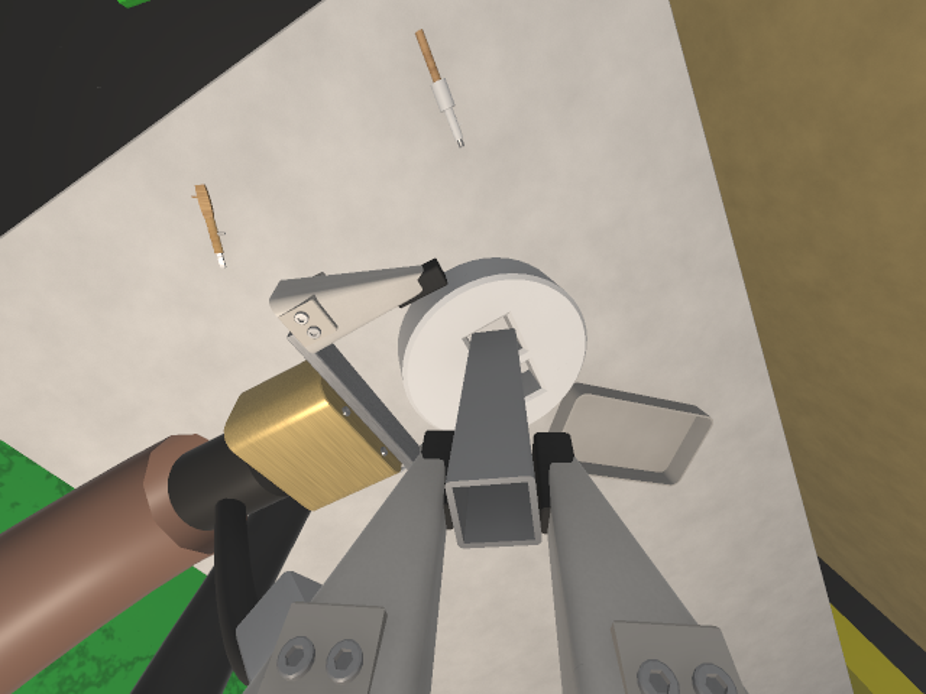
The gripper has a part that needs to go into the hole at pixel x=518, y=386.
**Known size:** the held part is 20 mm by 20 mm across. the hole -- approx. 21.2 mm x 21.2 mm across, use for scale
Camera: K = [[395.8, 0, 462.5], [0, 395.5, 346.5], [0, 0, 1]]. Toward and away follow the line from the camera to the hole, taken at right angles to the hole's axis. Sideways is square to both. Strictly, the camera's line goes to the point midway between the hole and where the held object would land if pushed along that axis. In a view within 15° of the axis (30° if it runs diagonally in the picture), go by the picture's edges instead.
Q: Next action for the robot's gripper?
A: Swing the part's rear end 11° right and 17° away from the camera, pivoting on its leading end. Twist it 18° counterclockwise, as seen from its rear end. Shift the part 30.5 mm away from the camera. Then guide it straight in.

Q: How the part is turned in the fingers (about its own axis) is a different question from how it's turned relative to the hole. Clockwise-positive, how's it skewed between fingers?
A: -7°
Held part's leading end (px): (495, 351)
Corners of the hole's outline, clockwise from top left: (492, 382), (529, 361), (543, 390), (507, 409)
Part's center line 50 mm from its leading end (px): (495, 407)
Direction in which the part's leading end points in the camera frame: [0.08, -0.37, 0.93]
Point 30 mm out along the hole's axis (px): (542, 425)
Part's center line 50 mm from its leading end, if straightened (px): (539, 423)
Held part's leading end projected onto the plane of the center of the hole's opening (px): (492, 345)
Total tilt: 20°
